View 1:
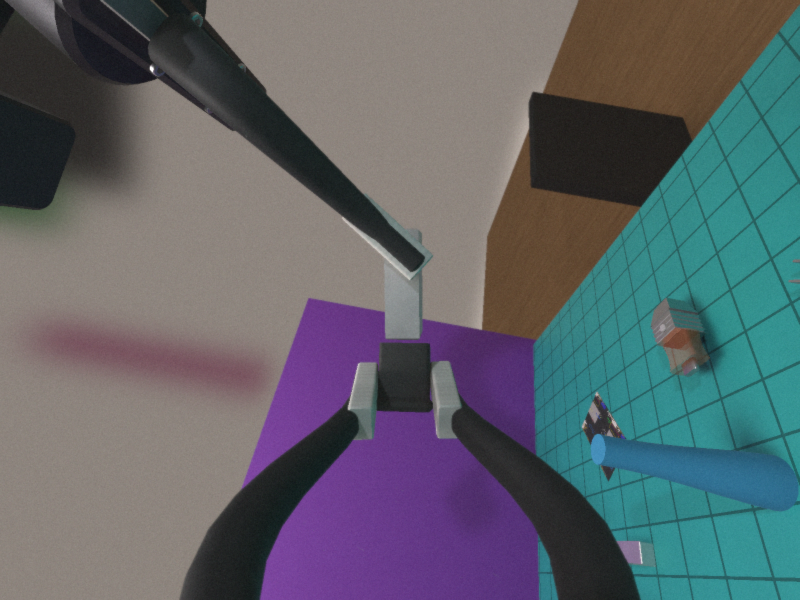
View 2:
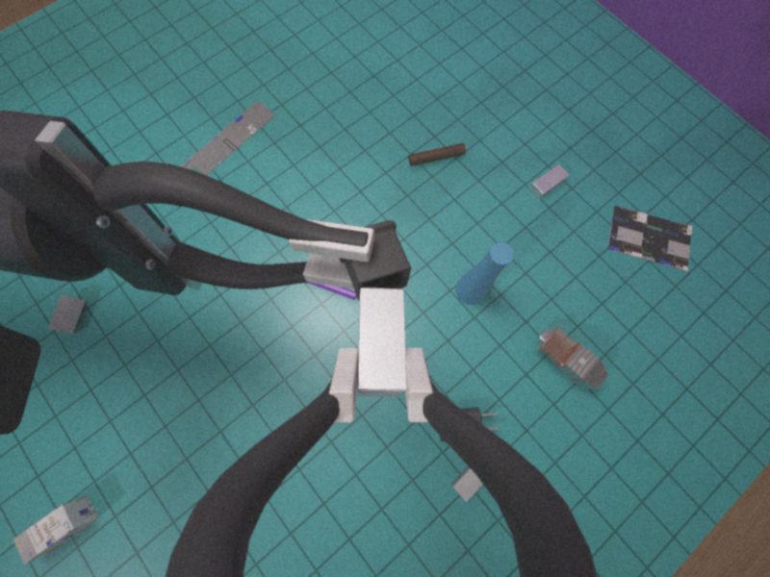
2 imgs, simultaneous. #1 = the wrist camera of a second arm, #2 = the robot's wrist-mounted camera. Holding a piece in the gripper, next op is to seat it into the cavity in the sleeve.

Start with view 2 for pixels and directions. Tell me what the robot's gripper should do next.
Swing the piece's back end 19° to the right and 5° further from the camera, pivoting on its tip. Twist it 2° anticlockwise, as seen from its back end. Move the piece 2.8 mm to the right and 1.1 mm further from the camera. Then push it straight in.
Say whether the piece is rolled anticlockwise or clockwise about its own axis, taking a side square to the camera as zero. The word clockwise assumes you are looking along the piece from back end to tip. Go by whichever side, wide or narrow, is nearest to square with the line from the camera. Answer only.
clockwise
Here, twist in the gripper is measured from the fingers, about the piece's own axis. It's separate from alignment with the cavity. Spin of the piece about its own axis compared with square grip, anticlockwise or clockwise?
clockwise
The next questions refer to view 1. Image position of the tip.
[404, 335]
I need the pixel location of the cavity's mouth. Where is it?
[406, 347]
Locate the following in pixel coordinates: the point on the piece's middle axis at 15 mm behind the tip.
[404, 296]
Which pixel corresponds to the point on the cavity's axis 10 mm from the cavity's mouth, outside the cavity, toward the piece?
[407, 321]
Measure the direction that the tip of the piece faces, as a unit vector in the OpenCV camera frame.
[0.01, 1.00, 0.10]
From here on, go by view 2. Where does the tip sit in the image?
[380, 294]
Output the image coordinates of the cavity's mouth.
[384, 284]
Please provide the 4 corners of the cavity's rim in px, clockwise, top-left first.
[364, 283], [405, 271], [401, 285], [364, 297]
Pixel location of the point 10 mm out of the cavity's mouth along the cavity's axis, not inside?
[392, 305]
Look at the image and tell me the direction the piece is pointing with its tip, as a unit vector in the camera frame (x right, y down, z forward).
[-0.01, -0.90, 0.44]
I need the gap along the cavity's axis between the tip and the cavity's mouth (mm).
3.9
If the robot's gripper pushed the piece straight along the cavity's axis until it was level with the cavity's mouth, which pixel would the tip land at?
[377, 286]
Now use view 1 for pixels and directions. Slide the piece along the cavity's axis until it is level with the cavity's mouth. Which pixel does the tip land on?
[404, 345]
